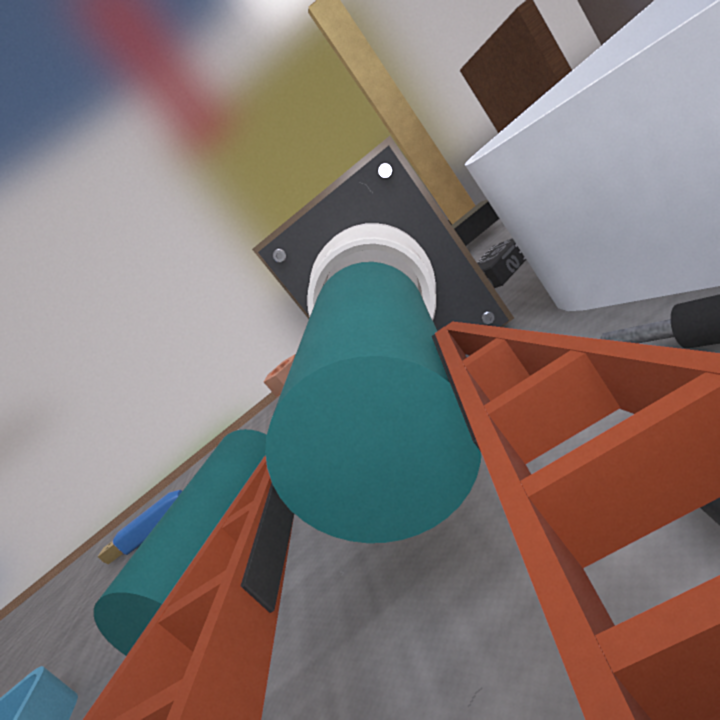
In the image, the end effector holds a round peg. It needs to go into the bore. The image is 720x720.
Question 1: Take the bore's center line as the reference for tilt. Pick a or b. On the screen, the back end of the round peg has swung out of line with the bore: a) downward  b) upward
a

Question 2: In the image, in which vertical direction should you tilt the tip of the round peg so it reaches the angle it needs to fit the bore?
Down

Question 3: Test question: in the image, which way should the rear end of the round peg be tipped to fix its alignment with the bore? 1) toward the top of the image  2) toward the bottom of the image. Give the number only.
1

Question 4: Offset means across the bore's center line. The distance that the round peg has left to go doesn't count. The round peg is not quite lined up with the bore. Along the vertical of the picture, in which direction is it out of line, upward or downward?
Downward
